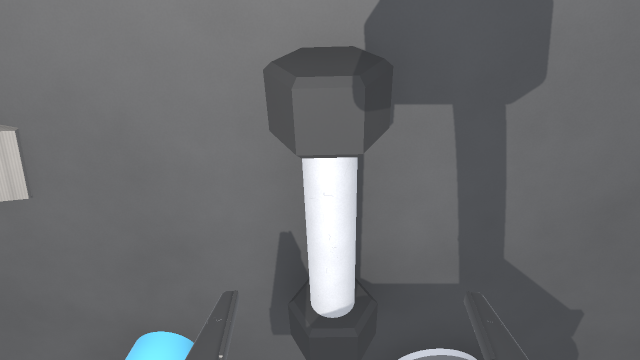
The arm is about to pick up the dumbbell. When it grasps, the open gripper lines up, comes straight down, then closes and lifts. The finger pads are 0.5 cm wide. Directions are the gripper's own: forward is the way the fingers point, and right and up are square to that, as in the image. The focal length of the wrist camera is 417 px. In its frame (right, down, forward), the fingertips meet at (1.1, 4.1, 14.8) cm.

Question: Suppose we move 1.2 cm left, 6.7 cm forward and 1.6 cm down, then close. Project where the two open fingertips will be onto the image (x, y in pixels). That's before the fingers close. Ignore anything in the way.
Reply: (240, 216) and (397, 216)

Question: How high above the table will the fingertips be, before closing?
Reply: 0.9 cm

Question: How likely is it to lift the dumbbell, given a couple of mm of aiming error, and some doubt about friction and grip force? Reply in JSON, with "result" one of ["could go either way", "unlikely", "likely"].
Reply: {"result": "likely"}
